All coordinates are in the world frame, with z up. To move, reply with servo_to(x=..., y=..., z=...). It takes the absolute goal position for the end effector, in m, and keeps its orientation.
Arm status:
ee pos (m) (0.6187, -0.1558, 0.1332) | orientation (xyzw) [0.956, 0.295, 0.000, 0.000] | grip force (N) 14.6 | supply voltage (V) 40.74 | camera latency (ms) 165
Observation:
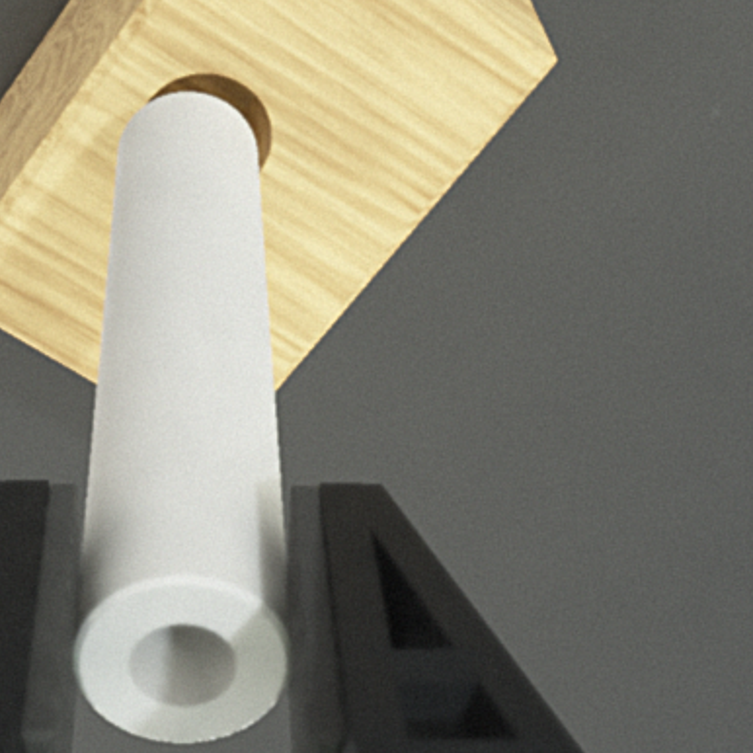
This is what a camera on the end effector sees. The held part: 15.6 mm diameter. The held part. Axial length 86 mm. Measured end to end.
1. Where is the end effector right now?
(0.6187, -0.1558, 0.1332)
